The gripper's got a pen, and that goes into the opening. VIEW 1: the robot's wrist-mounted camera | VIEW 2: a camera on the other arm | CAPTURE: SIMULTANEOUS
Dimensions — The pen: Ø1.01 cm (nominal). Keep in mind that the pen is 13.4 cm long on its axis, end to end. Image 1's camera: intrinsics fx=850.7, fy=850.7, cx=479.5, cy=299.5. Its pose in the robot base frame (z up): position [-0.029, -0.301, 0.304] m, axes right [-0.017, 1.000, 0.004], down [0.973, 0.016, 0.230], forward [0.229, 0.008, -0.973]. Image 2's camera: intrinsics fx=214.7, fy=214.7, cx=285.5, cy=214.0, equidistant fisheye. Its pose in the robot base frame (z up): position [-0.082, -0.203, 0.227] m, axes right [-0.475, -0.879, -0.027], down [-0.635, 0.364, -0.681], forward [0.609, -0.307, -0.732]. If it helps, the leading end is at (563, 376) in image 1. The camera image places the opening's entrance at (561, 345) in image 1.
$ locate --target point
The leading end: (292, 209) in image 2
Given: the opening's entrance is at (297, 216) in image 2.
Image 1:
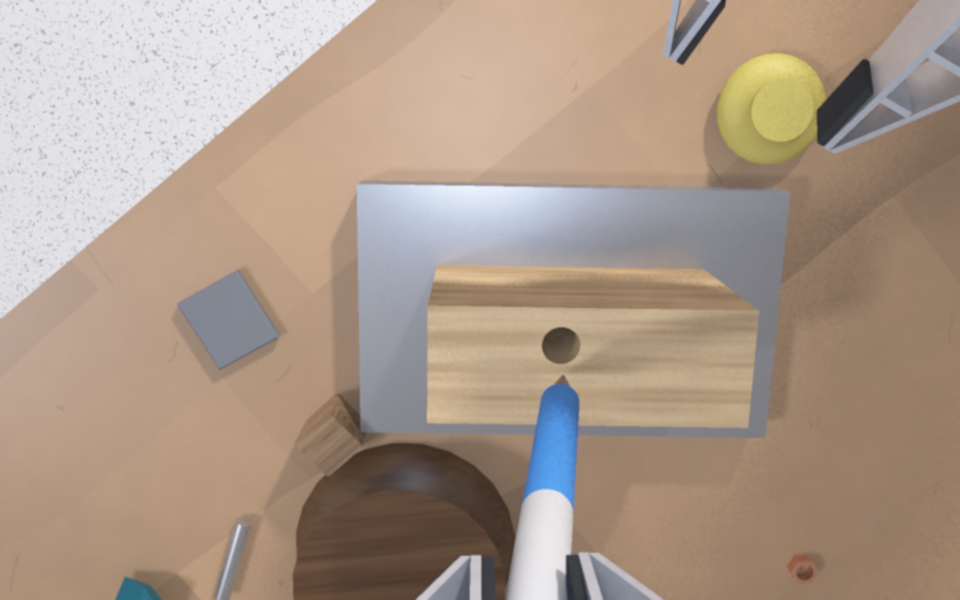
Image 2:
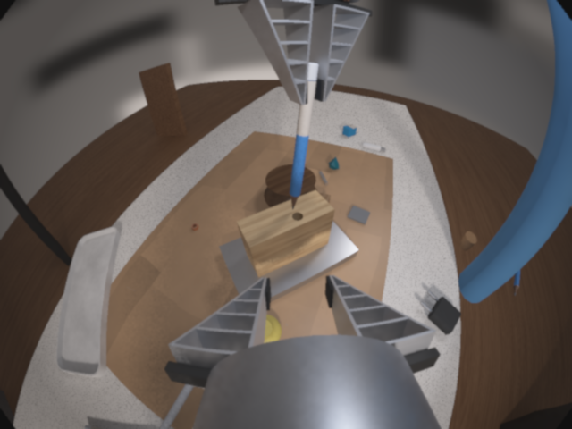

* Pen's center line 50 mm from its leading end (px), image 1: (554, 452)
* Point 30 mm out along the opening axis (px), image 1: (572, 379)
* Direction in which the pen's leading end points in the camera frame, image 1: [0.13, -0.25, 0.96]
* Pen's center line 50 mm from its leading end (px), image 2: (298, 164)
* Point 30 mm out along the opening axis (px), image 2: (298, 193)
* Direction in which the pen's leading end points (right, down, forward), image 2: [-0.08, 0.74, 0.67]
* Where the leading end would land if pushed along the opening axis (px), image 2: (292, 211)
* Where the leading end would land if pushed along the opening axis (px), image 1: (562, 373)

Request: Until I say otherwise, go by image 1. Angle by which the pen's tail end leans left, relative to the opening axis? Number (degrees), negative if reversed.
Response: 8.0

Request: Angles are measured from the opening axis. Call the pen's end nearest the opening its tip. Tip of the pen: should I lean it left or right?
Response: Left.

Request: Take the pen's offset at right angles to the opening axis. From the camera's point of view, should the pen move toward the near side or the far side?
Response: Toward the near side.

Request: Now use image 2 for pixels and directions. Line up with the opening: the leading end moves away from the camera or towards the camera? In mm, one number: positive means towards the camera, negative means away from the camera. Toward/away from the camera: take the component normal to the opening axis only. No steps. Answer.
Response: 7

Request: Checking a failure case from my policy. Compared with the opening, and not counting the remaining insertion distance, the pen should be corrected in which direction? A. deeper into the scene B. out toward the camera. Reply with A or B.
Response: B
